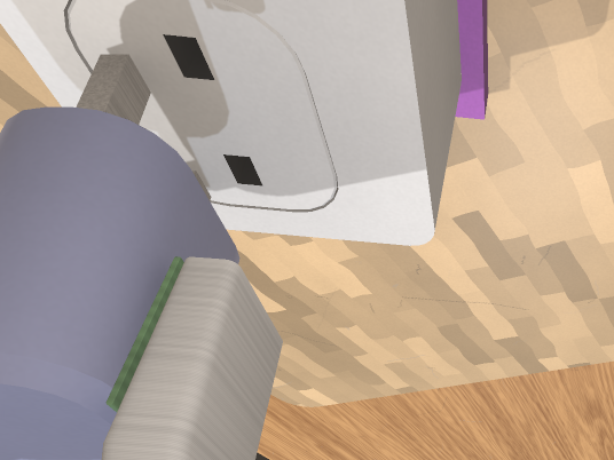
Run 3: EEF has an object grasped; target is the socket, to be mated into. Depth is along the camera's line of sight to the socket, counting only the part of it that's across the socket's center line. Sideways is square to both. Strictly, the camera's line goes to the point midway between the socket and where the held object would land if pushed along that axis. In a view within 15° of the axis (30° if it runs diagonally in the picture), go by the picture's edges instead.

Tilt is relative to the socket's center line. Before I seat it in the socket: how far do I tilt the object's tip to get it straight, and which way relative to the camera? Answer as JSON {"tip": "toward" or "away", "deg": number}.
{"tip": "toward", "deg": 5}
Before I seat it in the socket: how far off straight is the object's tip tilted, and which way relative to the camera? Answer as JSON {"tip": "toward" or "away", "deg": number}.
{"tip": "away", "deg": 5}
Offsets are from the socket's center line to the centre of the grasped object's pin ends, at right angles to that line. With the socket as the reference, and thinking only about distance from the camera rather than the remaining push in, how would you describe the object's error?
Further from the camera than the target
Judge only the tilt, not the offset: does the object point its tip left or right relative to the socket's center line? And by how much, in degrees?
Left, 4°
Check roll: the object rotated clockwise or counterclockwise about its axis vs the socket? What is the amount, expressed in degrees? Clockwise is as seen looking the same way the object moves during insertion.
Counterclockwise, 1°
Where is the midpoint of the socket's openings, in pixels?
[219, 119]
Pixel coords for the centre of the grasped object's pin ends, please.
[163, 132]
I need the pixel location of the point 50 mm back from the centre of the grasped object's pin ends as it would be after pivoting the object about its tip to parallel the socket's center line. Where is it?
[30, 401]
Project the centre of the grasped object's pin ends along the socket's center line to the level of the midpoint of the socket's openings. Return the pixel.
[164, 129]
